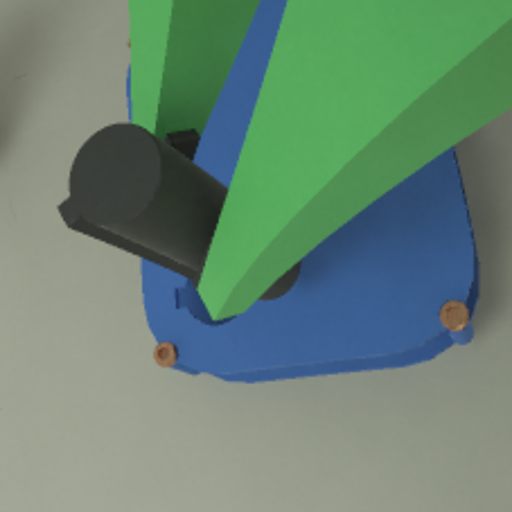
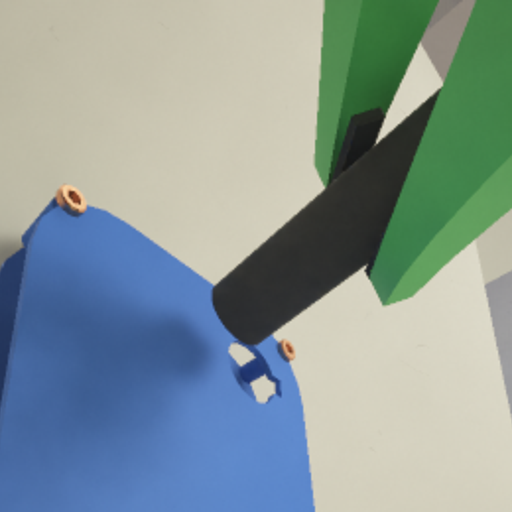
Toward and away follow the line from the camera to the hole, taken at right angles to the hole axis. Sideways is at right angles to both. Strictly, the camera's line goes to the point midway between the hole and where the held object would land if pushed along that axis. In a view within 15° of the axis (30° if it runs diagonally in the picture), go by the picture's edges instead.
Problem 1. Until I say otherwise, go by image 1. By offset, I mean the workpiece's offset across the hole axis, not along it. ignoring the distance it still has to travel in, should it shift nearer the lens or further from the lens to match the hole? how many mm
further from the lens, 12 mm
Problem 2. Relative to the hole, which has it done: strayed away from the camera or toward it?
toward
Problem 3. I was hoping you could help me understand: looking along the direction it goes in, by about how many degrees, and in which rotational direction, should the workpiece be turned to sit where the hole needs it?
23° clockwise
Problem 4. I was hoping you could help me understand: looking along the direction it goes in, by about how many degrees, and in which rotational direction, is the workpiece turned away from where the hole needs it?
23° counterclockwise
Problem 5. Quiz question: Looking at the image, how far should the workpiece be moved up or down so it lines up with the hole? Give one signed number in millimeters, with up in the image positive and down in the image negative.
-10 mm
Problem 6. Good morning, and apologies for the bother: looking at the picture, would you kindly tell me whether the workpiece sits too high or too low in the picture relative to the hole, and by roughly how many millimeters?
Too high, by 10 mm
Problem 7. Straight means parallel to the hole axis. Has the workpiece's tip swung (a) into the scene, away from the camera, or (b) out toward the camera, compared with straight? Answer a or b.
a
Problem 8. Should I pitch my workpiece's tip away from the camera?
No.
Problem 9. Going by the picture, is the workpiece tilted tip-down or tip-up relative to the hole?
tip-up
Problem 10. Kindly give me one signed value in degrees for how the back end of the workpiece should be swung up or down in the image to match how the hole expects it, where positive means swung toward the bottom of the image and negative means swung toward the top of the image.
-2°
